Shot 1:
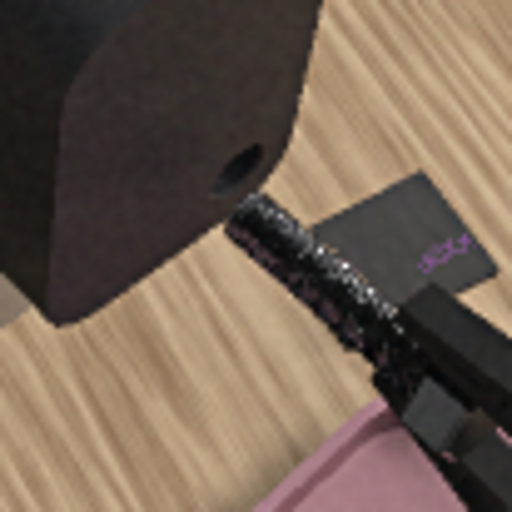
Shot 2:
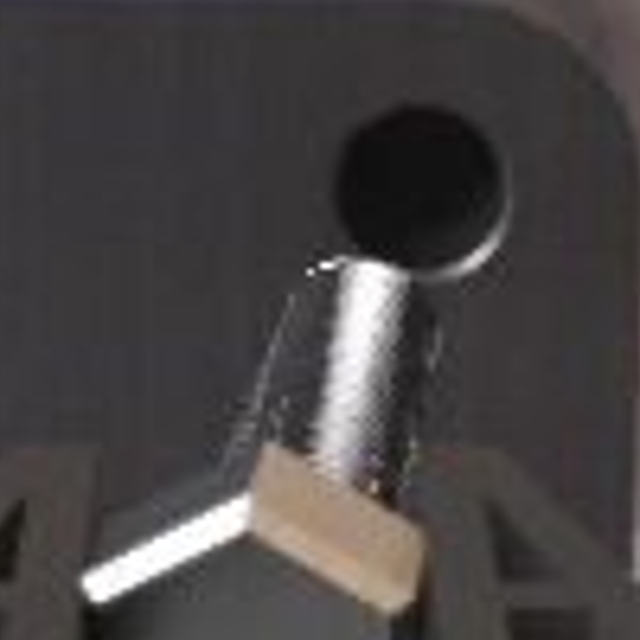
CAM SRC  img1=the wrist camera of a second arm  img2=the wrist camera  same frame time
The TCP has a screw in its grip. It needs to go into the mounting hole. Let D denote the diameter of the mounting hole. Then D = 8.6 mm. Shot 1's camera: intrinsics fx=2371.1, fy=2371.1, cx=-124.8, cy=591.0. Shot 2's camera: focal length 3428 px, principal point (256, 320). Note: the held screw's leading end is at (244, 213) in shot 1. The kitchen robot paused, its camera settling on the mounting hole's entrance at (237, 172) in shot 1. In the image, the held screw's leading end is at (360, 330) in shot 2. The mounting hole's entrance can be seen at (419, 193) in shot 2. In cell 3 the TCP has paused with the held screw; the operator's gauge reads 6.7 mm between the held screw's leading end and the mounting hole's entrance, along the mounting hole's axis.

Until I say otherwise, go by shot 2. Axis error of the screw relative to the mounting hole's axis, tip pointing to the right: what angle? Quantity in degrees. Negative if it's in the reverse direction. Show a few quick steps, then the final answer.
Tip at (360, 330)
30 mm back along its center line: (287, 552)
If it were straight, that would be at (362, 554)
The difference has a component of 74.6 px to the left
At about 24.6 px/mm, that's 74.6 / 24.6 = 3.0 mm
Its rear end leans asin(3.0 / 30) = 6° that way, so its tip points to the right
Answer: +6

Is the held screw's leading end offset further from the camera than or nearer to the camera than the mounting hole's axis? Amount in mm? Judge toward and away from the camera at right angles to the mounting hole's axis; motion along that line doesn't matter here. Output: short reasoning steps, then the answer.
Shot 2: tip at (360, 330), mounting hole at (419, 193)
Shot 1: tip at (244, 213), mounting hole at (237, 172)
Let g be the gap along the axis, d the offset away from shot 2's camera, and s the offset to the right in shot 2
s ≈ -3.2 mm
In shot 2 it looks 6.5 mm out along the axis: 0.27 g + 0.96 d + 0.03 s = 6.5
In shot 1 it looks 4.5 mm out along the axis: 0.94 g - 0.15 d + 0.32 s = 4.5
Solving: g = 6.7 mm, d = 5.0 mm
Answer: Further, 5.0 mm
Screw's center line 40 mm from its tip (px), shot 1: (461, 404)
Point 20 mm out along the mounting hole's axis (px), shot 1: (338, 270)
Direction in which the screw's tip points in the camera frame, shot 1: [-0.61, -0.67, 0.42]
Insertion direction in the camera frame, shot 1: [-0.62, -0.71, 0.33]
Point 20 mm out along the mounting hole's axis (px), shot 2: (428, 311)
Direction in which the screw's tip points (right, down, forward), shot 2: [0.13, -0.30, 0.95]
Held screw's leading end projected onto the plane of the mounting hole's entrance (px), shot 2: (360, 290)
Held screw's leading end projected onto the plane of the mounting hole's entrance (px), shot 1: (211, 180)

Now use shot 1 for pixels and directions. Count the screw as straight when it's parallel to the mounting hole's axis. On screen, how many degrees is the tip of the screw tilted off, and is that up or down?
3°, down

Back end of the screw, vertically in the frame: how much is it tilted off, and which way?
3°, up

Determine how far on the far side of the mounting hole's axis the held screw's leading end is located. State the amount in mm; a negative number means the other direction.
-5.0
